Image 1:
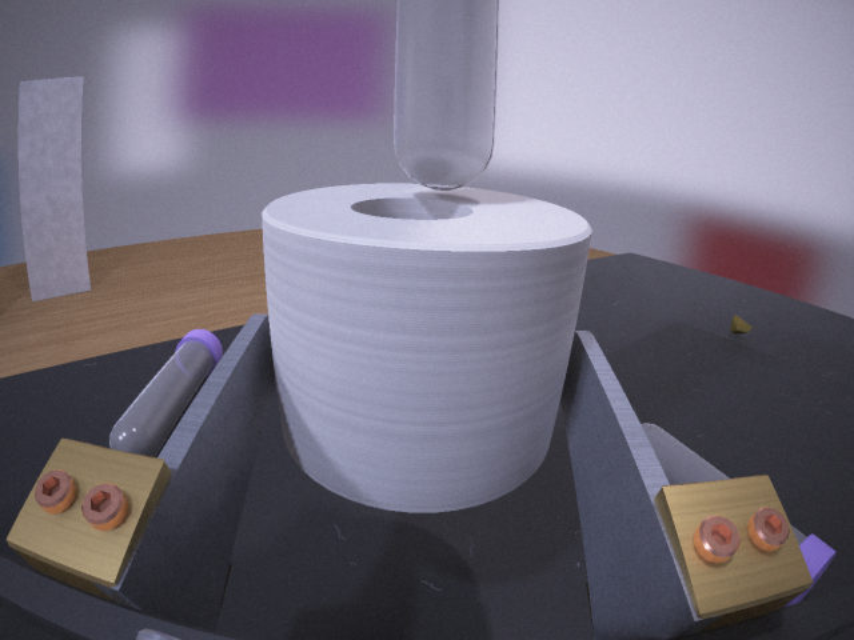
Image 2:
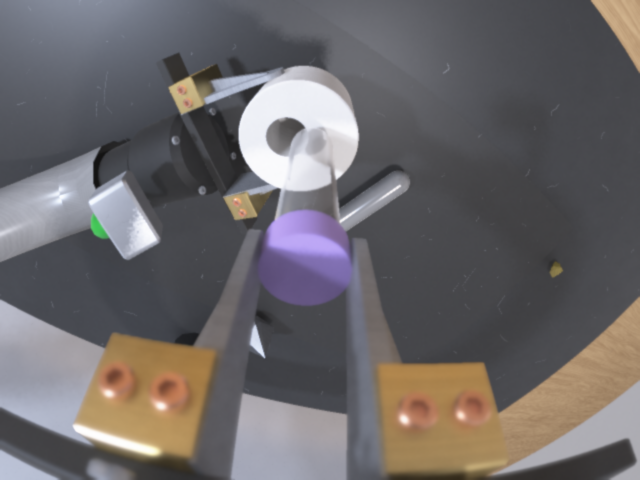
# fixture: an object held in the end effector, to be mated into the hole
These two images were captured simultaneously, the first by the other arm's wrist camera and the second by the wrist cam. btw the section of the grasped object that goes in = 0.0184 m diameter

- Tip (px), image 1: [442, 189]
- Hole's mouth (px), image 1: [411, 207]
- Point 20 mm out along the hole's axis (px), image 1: [417, 85]
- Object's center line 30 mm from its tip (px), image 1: [447, 30]
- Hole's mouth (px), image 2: [286, 137]
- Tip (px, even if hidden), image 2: [312, 141]
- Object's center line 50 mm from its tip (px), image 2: [309, 191]
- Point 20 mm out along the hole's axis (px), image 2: [281, 154]
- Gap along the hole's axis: 1.8 mm
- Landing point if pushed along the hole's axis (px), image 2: [312, 140]
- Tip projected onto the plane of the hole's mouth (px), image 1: [441, 198]
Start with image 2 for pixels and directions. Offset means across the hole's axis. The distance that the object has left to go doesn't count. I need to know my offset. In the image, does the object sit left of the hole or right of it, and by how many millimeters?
Right of it, 11.8 mm
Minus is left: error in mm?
11.8 mm
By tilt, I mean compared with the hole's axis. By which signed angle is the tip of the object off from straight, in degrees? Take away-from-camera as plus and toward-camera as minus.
+2°
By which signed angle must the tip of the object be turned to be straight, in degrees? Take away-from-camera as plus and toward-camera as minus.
-2°
